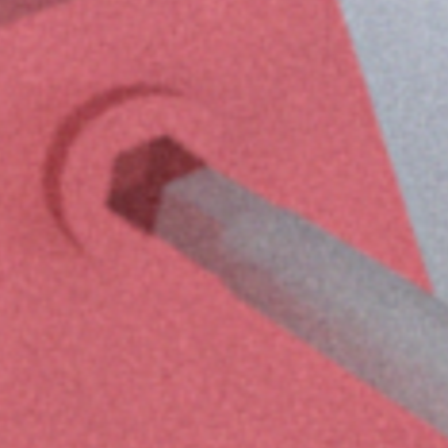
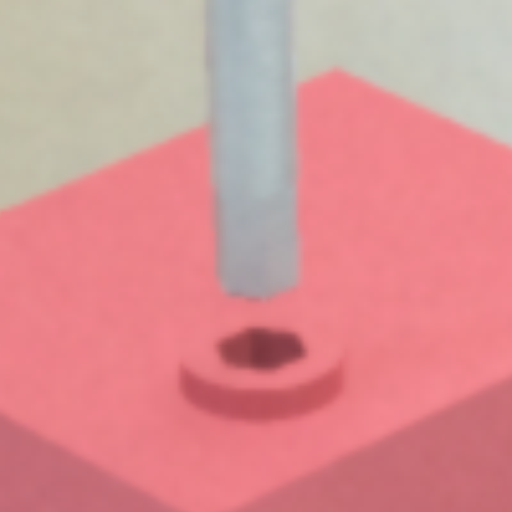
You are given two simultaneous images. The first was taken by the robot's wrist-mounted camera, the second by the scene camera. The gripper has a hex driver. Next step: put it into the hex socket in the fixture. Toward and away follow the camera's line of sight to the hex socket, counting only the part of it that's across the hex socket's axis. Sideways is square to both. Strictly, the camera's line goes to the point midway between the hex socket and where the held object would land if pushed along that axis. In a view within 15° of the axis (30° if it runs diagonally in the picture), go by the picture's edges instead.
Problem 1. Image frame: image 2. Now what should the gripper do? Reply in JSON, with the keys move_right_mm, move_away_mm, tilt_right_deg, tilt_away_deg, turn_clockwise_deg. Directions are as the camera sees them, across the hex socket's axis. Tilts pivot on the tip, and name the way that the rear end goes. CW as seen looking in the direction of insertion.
{"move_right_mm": 0.2, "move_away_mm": -0.1, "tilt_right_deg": 0, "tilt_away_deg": 0, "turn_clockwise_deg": 0}
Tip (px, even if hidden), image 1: (199, 212)
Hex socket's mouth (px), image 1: (157, 185)
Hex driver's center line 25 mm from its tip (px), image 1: (377, 324)
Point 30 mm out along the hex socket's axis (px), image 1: (364, 315)
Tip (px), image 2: (257, 283)
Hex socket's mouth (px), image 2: (261, 349)
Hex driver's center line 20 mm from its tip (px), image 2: (251, 69)
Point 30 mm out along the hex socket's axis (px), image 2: (253, 29)
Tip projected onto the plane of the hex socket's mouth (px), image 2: (259, 348)
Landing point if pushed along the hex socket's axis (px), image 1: (159, 187)
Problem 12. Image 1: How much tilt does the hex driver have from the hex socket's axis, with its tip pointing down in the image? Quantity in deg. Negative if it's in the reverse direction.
0
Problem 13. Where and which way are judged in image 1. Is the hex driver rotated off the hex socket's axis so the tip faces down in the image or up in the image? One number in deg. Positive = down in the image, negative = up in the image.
0
